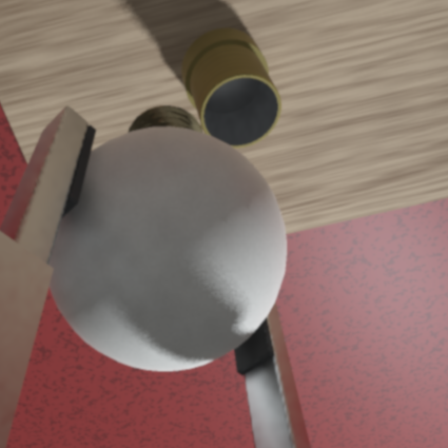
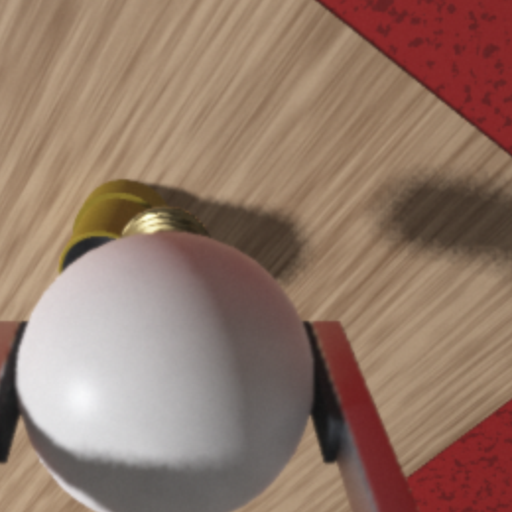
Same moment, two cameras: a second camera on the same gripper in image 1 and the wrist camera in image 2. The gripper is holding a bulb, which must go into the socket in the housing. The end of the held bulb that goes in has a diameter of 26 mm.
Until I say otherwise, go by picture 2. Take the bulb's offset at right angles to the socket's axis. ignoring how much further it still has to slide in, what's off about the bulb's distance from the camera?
it's too close
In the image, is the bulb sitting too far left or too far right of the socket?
Right
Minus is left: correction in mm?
-13.8 mm
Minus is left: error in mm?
13.8 mm
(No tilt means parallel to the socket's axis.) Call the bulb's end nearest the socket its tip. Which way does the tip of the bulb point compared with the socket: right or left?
Left
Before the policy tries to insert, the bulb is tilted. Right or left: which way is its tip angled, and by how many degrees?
Left, 7 degrees
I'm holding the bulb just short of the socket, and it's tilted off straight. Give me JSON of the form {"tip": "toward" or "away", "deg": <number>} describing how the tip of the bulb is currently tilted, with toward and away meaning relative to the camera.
{"tip": "away", "deg": 3}
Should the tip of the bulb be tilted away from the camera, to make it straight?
No
